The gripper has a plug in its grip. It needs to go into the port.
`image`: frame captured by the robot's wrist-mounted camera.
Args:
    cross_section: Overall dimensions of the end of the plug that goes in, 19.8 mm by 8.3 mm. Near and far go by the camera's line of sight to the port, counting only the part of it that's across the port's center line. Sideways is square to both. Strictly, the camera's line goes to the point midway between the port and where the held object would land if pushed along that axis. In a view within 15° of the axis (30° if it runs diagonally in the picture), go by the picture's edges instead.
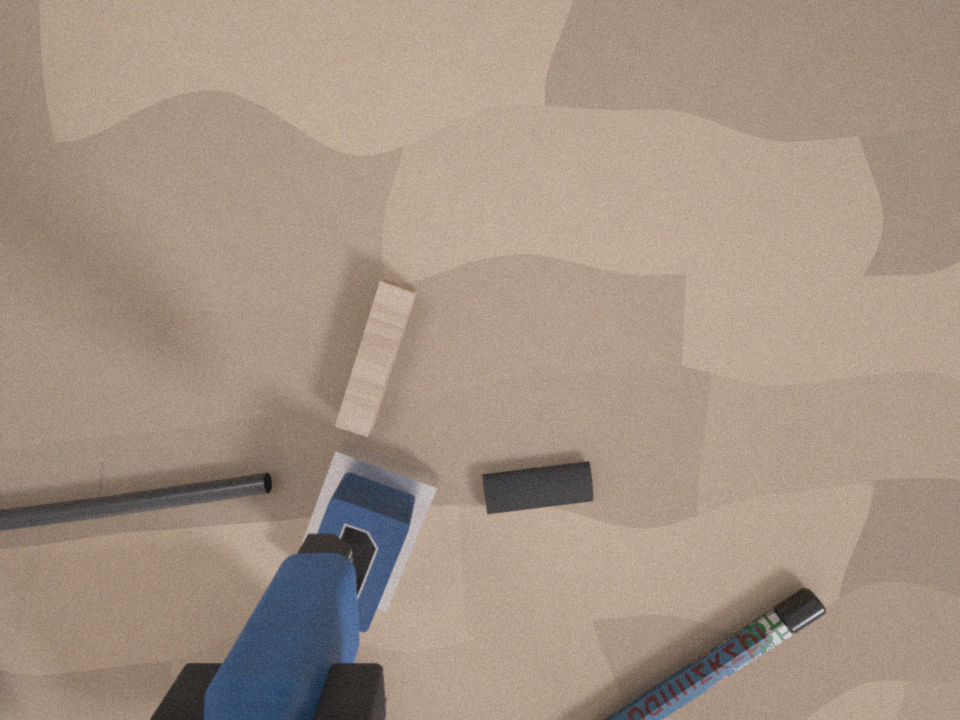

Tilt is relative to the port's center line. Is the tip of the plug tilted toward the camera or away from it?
toward
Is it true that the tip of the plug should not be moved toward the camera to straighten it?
Yes
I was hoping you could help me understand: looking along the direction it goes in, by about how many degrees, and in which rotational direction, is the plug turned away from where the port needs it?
22° counterclockwise
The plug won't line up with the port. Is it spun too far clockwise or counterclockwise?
It's spun 22° too far counterclockwise.
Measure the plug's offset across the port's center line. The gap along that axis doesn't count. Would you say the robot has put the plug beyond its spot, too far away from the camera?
No
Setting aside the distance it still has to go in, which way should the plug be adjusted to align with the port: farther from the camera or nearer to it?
Farther
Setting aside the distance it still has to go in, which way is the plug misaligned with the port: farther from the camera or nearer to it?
Nearer
